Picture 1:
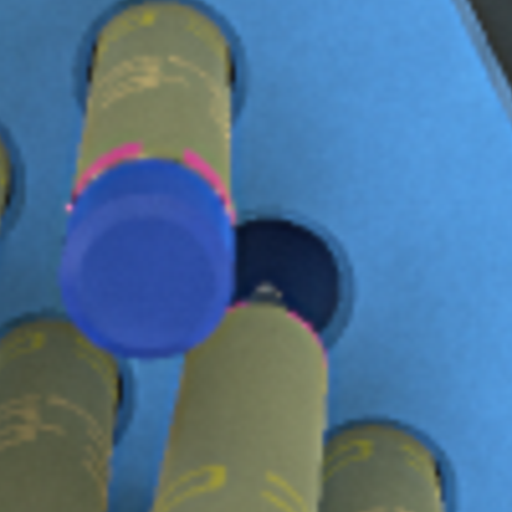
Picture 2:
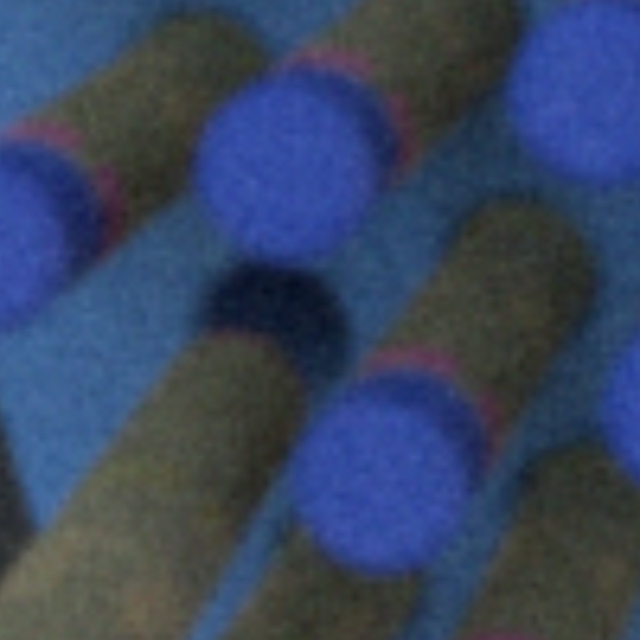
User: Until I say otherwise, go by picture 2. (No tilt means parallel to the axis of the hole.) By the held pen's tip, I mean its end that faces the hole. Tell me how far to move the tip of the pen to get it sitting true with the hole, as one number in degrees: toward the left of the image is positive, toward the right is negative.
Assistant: -4°
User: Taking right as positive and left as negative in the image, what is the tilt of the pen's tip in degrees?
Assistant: -4°
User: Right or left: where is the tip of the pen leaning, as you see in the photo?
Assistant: left
